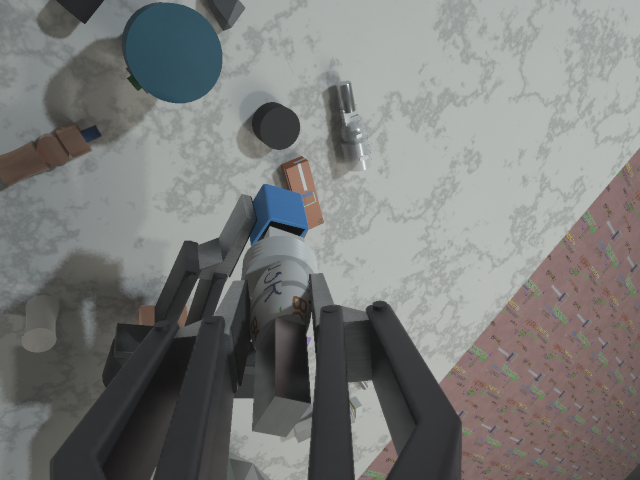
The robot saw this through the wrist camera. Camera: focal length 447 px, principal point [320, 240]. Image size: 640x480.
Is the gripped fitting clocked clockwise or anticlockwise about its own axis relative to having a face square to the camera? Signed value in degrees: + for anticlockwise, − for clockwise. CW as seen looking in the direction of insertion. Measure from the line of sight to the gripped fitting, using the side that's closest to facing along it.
-23
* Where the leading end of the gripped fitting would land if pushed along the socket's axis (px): [275, 219]
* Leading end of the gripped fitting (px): [279, 245]
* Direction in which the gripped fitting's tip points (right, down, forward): [-0.07, -0.59, 0.80]
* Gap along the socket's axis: 16.1 mm
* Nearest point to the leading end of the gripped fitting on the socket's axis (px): [284, 262]
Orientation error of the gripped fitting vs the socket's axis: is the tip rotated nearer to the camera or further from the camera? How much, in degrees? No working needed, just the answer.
Further, 14 deg
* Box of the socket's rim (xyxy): [254, 220, 305, 252]
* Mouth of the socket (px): [279, 237]
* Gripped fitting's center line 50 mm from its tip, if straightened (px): [296, 344]
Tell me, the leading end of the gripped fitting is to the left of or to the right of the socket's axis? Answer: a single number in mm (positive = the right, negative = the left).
-0.5
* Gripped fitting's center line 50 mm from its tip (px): [280, 327]
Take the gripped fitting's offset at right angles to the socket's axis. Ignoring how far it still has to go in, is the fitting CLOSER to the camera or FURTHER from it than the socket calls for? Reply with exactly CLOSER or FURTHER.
CLOSER
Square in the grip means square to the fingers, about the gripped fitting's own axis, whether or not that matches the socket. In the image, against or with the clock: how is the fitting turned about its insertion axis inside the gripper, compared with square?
with the clock
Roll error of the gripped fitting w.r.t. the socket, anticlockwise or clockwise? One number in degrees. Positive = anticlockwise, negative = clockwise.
3
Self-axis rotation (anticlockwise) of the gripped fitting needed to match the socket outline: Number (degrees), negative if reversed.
-3
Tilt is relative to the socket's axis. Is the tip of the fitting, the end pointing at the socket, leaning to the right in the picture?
Yes
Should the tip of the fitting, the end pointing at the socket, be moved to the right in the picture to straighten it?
No
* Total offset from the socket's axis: 13.7 mm
